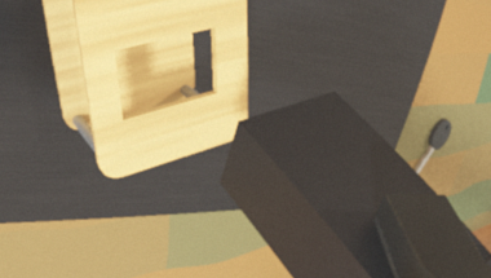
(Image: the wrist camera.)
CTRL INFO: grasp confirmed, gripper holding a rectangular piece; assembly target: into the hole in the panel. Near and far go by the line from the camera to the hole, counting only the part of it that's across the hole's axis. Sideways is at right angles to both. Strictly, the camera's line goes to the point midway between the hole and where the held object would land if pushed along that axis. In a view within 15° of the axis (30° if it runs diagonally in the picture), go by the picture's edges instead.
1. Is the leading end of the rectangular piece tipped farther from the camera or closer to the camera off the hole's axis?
Closer
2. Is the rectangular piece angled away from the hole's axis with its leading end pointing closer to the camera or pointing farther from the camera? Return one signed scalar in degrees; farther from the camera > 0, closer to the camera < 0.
-14
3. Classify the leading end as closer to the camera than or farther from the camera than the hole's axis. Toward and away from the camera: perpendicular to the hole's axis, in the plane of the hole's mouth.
Farther
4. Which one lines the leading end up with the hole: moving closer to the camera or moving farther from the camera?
Closer
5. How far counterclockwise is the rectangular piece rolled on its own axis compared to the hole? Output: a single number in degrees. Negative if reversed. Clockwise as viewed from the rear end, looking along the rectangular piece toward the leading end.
-3
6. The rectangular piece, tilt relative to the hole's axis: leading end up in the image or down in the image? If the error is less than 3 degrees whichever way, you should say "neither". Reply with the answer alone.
Up
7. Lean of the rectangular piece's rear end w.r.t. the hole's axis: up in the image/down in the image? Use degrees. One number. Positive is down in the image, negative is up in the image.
10
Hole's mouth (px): (169, 73)
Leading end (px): (278, 136)
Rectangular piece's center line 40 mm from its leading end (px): (365, 234)
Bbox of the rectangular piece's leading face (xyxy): [219, 91, 334, 182]
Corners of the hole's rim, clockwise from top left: (114, 50), (215, 27), (217, 93), (123, 120)
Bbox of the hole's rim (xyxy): [114, 27, 217, 120]
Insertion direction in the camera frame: [-0.42, -0.46, 0.78]
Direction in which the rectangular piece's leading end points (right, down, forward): [-0.47, -0.68, 0.57]
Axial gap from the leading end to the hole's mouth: 47.9 mm
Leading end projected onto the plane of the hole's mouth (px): (199, 81)
